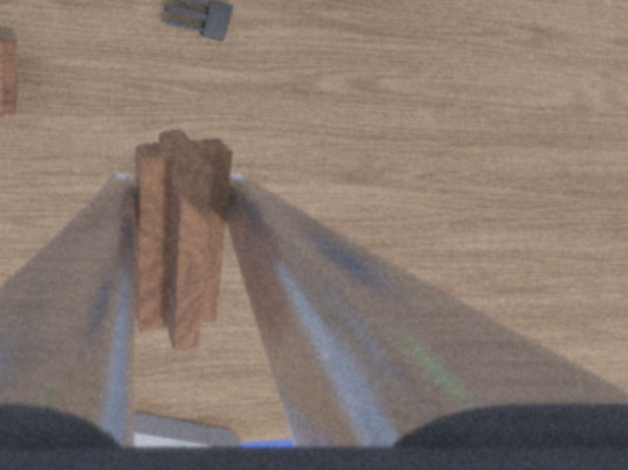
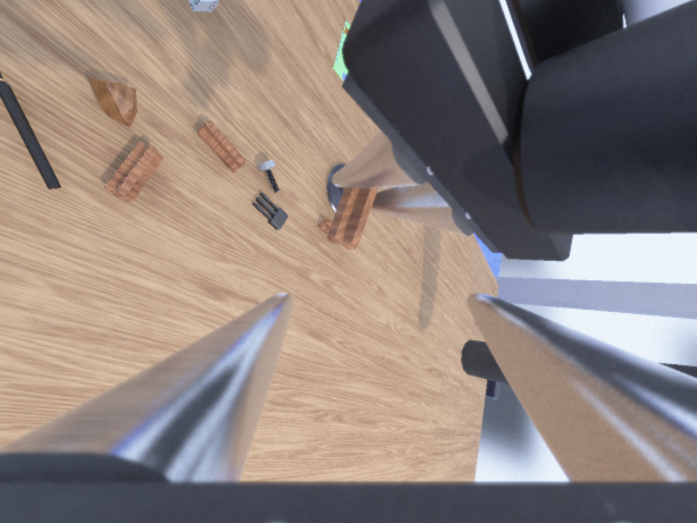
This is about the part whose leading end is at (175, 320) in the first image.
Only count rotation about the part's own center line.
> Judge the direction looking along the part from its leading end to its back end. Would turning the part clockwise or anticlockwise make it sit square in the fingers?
Anticlockwise
